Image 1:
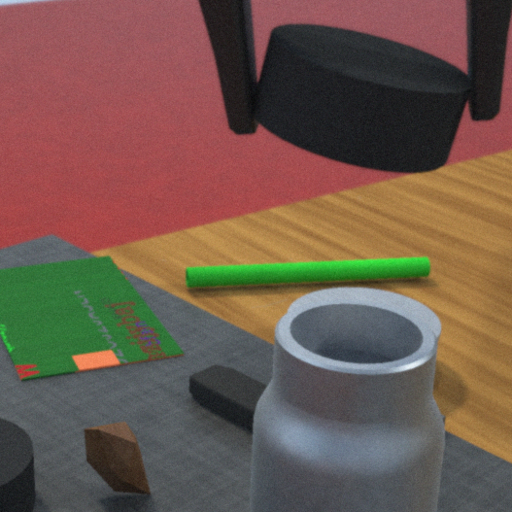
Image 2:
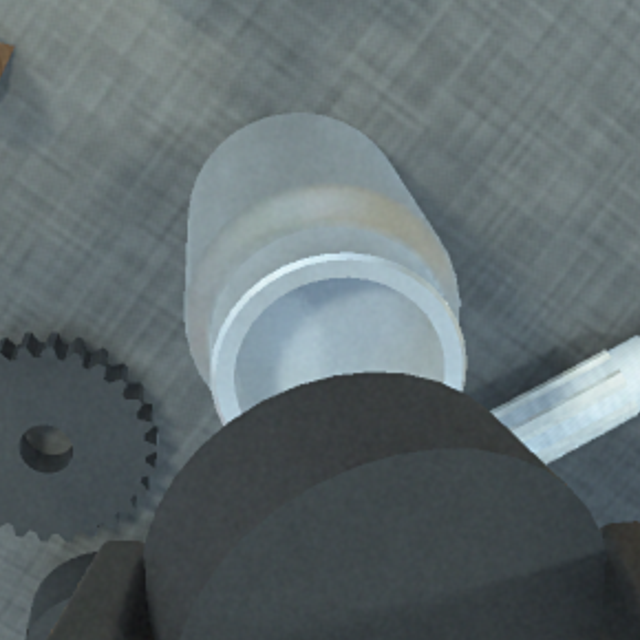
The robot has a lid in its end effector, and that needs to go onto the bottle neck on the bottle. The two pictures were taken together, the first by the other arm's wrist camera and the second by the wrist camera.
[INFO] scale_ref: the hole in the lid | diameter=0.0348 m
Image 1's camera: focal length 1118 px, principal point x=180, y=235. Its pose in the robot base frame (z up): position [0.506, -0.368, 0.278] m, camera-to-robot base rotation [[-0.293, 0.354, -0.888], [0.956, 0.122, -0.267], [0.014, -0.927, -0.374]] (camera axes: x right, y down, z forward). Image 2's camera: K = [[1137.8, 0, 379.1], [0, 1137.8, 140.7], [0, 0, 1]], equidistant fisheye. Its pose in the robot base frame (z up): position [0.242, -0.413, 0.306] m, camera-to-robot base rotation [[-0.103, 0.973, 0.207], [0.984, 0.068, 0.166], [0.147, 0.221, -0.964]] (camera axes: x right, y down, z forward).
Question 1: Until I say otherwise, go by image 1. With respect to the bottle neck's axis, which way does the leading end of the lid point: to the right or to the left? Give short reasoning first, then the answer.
Leading end at x=348, y=132
10 mm back along its center line: x=363, y=83
If it were straight, that would be at x=352, y=81
The difference has a component of 10.8 px to the right
At about 5.38 px/mm, that's 10.8 / 5.38 = 2.0 mm
Its rear end leans asin(2.0 / 10) = 12° that way, so its leading end points to the left
=> Left

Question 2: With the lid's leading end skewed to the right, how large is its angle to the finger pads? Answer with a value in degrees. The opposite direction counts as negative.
-19
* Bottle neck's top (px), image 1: x=355, y=332
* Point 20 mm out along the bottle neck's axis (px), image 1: x=363, y=241
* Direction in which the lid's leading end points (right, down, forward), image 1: [-0.21, 0.89, 0.40]
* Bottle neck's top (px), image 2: x=340, y=377
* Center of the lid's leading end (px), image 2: x=345, y=557
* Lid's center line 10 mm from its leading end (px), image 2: x=383, y=617
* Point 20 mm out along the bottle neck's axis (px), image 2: x=361, y=451
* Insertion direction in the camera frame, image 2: [-0.15, -0.22, 0.96]
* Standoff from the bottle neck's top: 41.8 mm
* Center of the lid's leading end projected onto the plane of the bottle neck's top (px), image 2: x=305, y=374
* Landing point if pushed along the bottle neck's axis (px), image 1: x=334, y=328

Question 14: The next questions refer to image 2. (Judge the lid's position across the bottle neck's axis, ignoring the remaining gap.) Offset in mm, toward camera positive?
1.5 mm
